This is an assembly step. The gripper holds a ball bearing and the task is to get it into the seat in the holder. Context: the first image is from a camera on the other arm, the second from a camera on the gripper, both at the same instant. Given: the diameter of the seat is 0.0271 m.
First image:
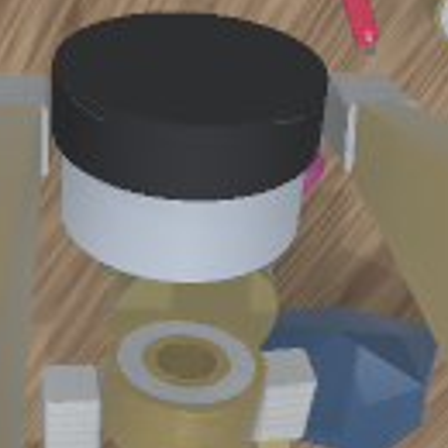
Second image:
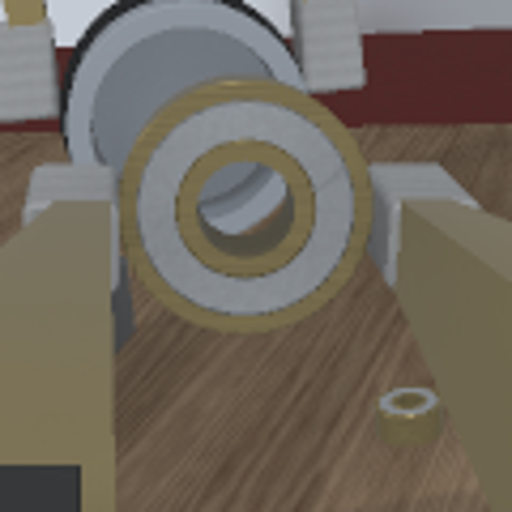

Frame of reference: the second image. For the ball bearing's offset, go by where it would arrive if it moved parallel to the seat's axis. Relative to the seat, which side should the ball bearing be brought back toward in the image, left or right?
Left

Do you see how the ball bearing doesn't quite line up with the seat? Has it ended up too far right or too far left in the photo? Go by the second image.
It's ended up too far right.

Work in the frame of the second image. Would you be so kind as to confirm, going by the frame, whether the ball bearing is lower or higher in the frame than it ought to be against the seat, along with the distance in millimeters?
Lower, 2.5 mm

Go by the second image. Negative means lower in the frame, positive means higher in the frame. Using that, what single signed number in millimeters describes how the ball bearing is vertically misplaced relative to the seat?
-2.5 mm

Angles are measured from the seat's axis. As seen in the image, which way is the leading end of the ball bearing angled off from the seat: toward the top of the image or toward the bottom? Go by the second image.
bottom

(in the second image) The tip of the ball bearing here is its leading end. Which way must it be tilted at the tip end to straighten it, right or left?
left

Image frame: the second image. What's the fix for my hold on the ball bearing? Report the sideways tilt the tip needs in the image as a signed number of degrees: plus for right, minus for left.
-4°
